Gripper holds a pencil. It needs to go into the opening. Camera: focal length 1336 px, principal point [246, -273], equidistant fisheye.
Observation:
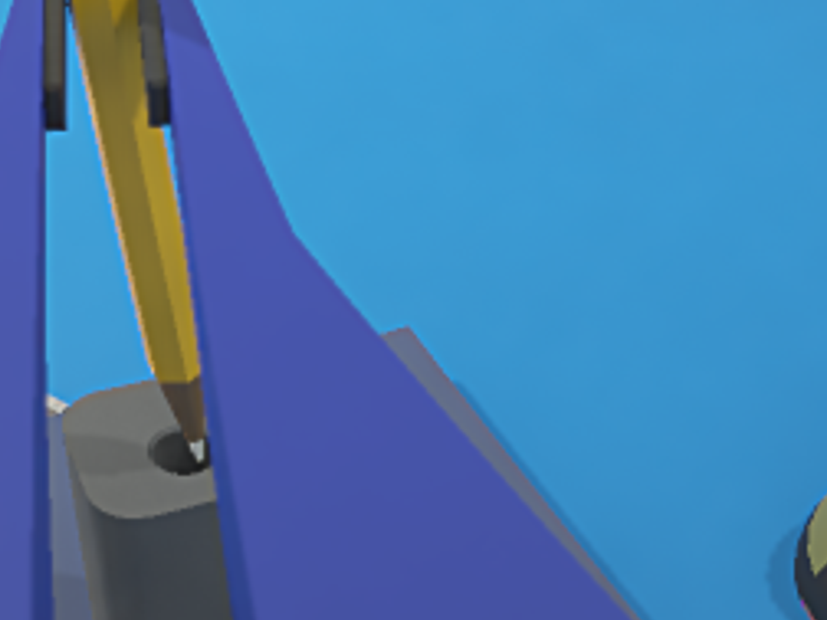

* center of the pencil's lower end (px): [200, 458]
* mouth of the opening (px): [184, 449]
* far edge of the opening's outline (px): [183, 427]
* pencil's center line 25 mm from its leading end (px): [172, 335]

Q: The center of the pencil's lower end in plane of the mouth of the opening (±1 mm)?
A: yes
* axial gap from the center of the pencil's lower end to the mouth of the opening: 0 mm
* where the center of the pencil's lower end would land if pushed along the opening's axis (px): [200, 459]
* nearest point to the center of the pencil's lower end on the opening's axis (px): [184, 448]
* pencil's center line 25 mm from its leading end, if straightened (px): [192, 332]

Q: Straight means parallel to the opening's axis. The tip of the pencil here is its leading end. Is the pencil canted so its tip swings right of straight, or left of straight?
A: Right

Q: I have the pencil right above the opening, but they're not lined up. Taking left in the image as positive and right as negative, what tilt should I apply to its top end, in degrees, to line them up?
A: -6°

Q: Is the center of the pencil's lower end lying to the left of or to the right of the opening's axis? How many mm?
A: 2 mm right

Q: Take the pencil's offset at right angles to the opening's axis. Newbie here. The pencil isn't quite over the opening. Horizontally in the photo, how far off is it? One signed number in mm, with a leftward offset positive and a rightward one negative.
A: -2 mm

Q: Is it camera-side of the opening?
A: Yes.

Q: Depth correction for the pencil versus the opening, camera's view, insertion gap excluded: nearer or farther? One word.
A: farther

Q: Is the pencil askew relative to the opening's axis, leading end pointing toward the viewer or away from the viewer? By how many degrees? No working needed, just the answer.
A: 1° away
